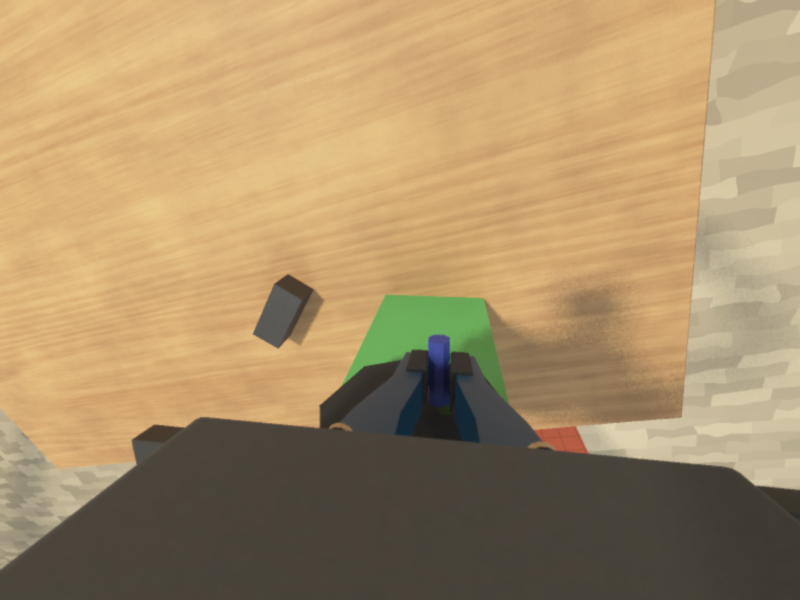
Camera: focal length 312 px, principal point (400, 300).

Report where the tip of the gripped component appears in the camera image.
(439, 400)
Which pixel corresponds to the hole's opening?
(446, 407)
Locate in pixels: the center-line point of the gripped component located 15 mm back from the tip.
(439, 366)
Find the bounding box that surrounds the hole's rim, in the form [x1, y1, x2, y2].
[436, 399, 457, 414]
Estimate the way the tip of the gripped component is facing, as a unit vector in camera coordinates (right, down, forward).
[0.04, 0.95, 0.32]
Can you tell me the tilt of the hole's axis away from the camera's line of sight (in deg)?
47.3
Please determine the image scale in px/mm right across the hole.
2.6
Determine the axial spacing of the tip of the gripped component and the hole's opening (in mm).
2
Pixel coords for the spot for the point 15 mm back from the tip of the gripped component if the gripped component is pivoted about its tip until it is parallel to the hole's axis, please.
(440, 368)
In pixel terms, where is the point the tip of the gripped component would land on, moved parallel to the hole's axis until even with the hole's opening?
(439, 404)
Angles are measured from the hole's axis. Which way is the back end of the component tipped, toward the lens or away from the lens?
Away from the lens
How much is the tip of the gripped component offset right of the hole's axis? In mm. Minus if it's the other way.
-3
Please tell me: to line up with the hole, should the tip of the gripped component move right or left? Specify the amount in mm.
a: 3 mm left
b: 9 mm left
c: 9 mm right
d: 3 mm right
d
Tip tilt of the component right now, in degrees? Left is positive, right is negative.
-1.7°
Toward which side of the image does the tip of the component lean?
Right
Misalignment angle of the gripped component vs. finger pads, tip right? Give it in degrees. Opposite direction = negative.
1.9
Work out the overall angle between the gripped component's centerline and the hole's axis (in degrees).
5.5
